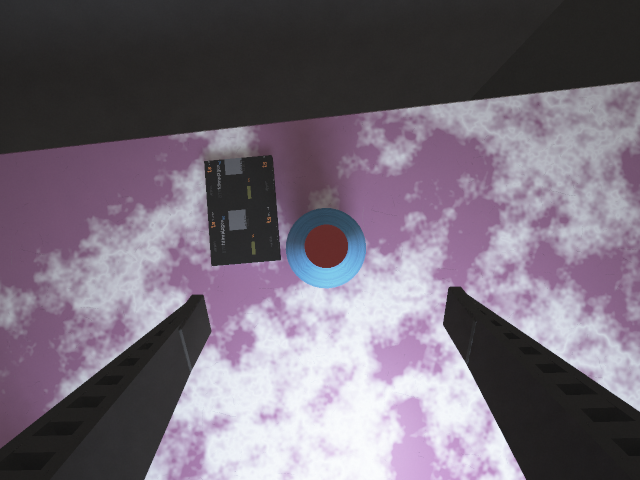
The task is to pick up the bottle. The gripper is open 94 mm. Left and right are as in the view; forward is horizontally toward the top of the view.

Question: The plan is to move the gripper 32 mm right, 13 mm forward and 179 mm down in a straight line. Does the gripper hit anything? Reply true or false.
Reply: true
